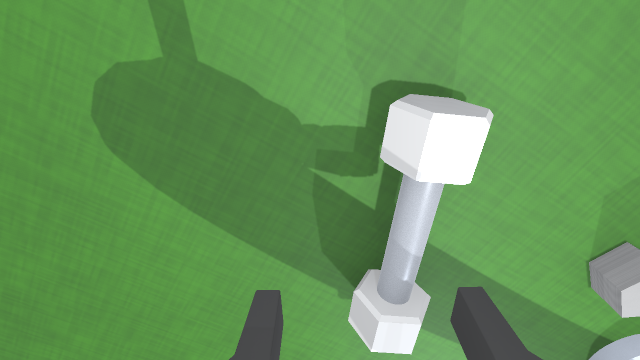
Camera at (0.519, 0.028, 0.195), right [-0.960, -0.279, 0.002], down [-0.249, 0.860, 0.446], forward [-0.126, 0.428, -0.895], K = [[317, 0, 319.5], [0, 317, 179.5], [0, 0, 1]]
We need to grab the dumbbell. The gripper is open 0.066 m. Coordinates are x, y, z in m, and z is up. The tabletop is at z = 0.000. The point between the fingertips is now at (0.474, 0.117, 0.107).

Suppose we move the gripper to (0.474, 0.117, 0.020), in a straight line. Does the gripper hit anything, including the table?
Yes.

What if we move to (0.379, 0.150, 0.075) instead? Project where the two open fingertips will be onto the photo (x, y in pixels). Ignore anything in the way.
(439, 335) and (557, 333)

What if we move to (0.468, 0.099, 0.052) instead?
(311, 201) and (439, 199)
